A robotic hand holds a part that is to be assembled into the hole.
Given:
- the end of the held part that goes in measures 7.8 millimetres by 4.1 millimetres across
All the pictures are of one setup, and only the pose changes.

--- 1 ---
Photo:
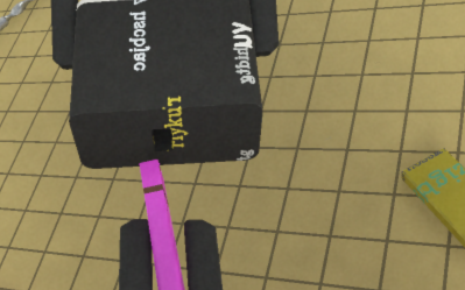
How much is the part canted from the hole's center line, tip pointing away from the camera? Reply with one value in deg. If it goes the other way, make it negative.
+0.7

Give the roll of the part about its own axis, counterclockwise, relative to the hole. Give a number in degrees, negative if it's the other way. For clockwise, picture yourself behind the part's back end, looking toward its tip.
+5.7

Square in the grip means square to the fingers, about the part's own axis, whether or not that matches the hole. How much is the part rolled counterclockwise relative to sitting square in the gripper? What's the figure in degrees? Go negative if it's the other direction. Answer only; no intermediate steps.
+12.4
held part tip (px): (151, 170)
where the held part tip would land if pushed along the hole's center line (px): (151, 144)
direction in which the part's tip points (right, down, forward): [-0.14, -0.84, 0.52]

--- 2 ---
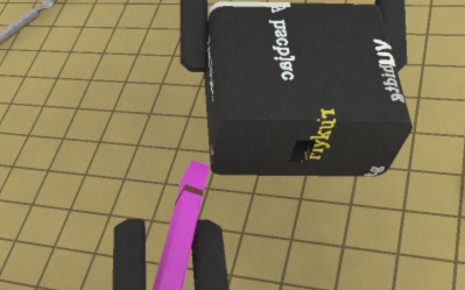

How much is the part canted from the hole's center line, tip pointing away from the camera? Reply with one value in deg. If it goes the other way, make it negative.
+3.1

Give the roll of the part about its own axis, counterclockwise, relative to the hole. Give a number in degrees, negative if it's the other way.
-12.3

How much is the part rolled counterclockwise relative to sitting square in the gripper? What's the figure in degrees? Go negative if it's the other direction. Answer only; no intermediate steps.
-12.3
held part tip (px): (195, 171)
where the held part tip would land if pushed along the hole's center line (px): (194, 155)
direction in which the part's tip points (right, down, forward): [0.23, -0.83, 0.51]

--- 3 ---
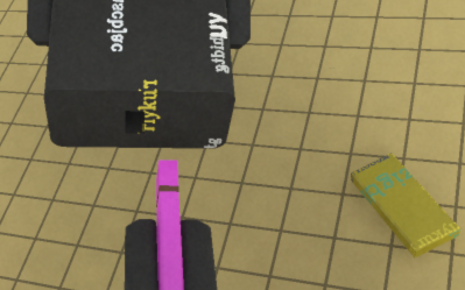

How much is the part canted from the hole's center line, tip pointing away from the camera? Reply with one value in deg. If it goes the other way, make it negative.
0.0

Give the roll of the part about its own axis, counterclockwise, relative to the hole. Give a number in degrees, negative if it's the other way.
-1.9

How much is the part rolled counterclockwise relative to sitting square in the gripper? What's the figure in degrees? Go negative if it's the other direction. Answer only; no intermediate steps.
-1.9
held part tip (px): (166, 169)
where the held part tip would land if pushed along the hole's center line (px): (165, 127)
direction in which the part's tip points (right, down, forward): [-0.01, -0.86, 0.51]

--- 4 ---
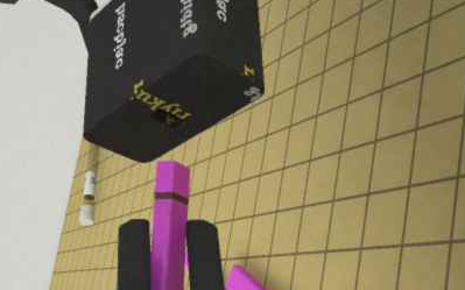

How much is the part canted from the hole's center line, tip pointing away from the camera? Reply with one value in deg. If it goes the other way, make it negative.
-16.5

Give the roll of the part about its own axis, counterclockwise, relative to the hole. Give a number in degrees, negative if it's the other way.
-22.4

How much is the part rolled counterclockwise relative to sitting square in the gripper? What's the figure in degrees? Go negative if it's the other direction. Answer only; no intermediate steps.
+30.7
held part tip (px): (173, 164)
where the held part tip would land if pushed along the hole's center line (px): (173, 114)
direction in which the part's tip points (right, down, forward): [0.07, -0.99, 0.15]

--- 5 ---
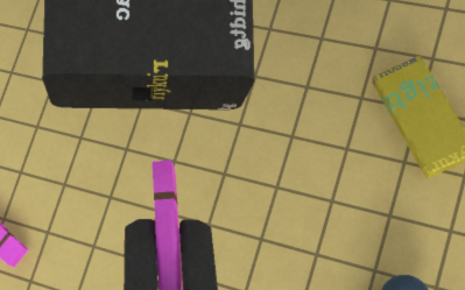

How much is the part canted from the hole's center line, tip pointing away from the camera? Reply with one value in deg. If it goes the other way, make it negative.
-0.1

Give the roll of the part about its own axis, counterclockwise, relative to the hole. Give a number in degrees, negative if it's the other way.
+9.7

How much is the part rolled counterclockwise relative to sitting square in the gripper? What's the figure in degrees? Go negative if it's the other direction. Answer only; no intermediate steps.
+9.7
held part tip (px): (163, 164)
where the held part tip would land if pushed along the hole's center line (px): (163, 104)
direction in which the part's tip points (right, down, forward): [-0.05, -0.99, 0.16]
